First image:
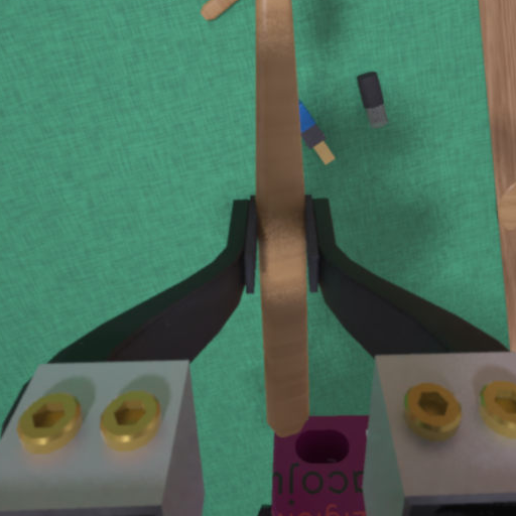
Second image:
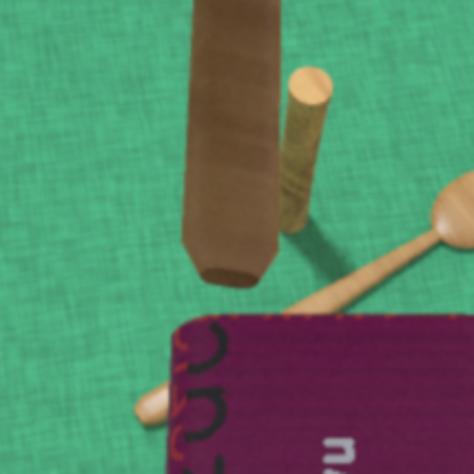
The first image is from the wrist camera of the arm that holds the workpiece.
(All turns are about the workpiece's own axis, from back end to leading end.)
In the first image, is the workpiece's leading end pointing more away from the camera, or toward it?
Away
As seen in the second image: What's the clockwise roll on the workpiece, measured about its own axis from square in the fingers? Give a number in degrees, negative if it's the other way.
18
